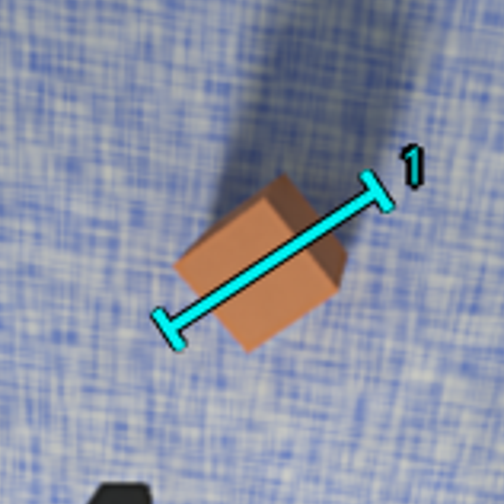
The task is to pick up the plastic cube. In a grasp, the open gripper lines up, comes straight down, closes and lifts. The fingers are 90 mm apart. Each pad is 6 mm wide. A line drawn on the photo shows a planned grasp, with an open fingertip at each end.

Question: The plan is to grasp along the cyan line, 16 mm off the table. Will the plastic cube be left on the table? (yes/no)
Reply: no
